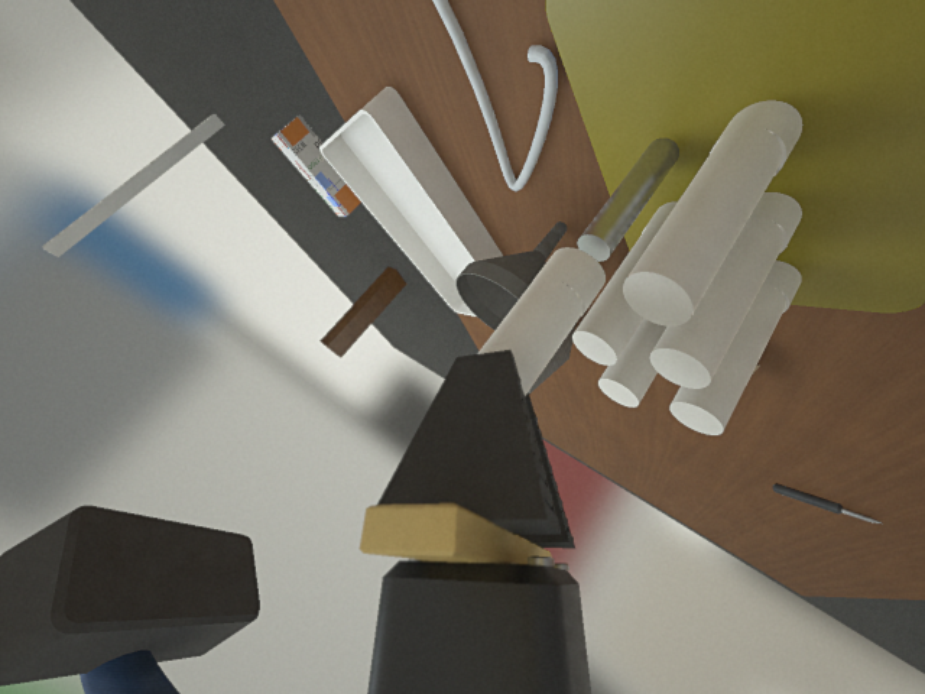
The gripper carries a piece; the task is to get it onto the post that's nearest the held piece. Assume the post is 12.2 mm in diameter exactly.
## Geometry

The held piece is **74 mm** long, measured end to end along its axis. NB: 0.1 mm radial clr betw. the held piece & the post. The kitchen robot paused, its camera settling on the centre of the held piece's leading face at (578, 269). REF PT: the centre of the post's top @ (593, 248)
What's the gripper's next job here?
It's lined up and straight, so guide it straight on.

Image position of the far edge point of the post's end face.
(586, 257)

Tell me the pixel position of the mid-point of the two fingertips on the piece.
(495, 376)

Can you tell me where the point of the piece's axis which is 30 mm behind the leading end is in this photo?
(530, 335)

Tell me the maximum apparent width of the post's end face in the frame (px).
35 px

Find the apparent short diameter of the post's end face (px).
23 px

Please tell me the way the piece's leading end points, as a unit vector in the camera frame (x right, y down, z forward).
[0.60, -0.76, 0.25]

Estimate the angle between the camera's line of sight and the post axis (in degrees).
52°

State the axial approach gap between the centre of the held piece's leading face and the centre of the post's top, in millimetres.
10.3 mm

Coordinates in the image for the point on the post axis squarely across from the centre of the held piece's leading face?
(578, 269)

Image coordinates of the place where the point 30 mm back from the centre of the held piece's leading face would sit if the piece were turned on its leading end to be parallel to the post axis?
(530, 335)

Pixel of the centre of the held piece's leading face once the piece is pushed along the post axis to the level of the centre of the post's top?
(593, 248)
